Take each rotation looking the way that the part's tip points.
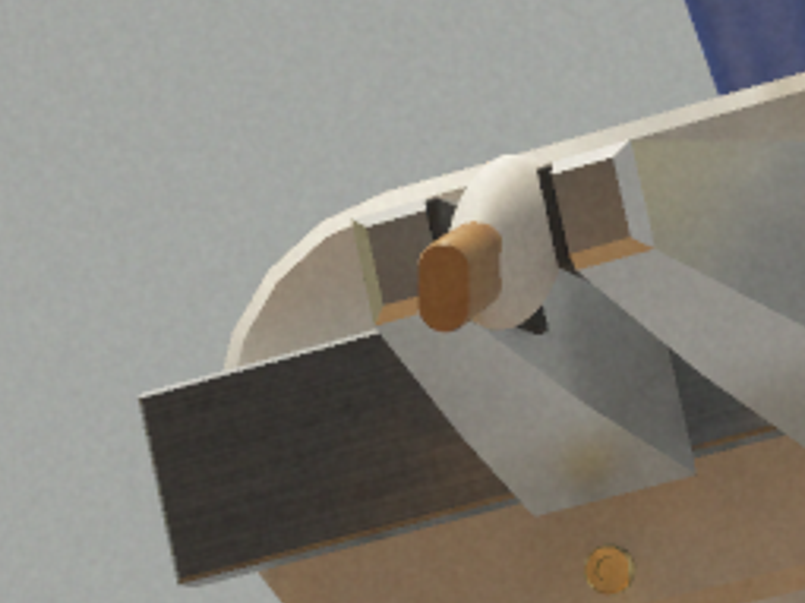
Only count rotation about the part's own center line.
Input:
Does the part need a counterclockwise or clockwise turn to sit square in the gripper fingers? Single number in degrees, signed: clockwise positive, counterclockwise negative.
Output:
17

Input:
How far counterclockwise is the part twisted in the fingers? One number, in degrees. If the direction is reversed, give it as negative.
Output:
17
